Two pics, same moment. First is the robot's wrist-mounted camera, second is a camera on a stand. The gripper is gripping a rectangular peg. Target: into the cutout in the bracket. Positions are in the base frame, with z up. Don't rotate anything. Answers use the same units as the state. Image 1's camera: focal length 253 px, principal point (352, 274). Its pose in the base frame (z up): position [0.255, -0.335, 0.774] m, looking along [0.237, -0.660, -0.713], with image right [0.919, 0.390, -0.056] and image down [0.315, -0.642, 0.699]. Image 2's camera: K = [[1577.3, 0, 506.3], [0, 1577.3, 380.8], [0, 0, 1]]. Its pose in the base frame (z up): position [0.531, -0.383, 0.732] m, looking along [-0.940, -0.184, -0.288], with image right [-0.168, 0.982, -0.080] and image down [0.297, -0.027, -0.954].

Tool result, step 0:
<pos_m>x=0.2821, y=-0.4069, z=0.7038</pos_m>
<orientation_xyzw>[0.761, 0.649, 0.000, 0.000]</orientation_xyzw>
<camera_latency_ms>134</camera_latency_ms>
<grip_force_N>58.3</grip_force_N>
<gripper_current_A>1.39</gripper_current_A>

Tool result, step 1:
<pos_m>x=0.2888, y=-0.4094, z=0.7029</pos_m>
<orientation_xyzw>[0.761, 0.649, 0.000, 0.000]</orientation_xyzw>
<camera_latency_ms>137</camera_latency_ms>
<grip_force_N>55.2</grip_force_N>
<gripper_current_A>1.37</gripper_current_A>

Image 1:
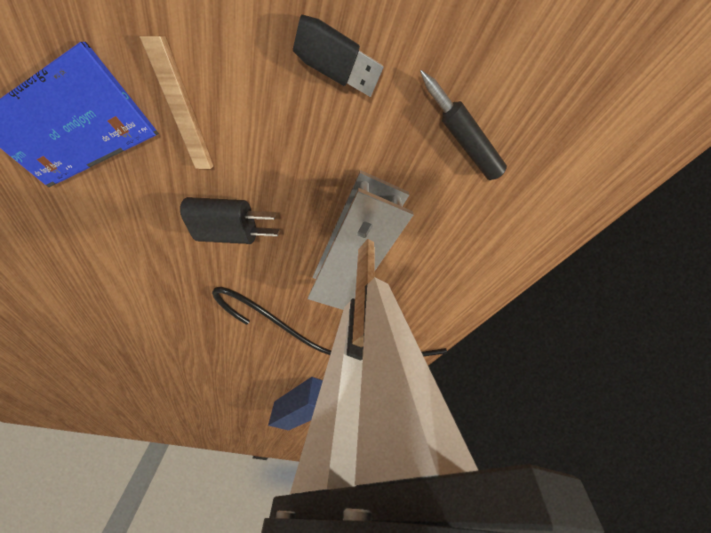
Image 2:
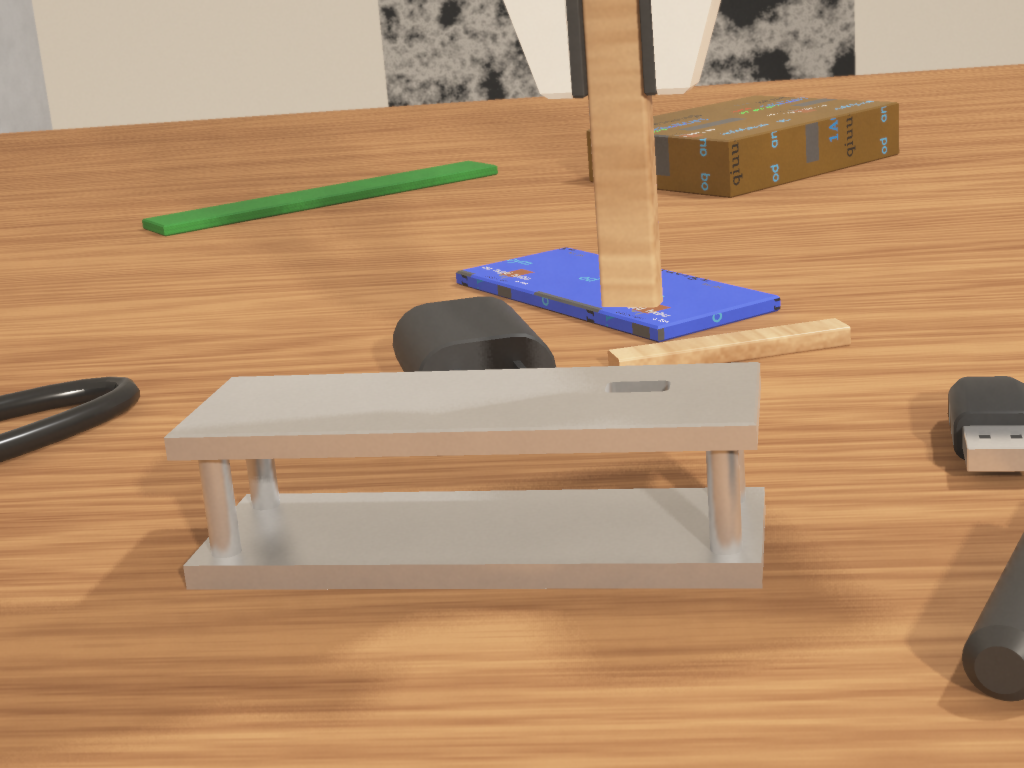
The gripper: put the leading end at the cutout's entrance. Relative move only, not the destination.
x=-0.0012, y=0.0000, z=-0.0142

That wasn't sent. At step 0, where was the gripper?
x=0.2821, y=-0.4069, z=0.7038

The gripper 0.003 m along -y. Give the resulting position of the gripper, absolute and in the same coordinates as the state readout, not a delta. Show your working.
Now at x=0.2888, y=-0.4094, z=0.7029
Move by x=0.0000, y=-0.0030, z=0.0000
x: 0.2888 + 0.0000 = 0.2888
y: -0.4094 - 0.0030 = -0.4124
z: 0.7029 + 0.0000 = 0.7029
Answer: x=0.2888, y=-0.4124, z=0.7029
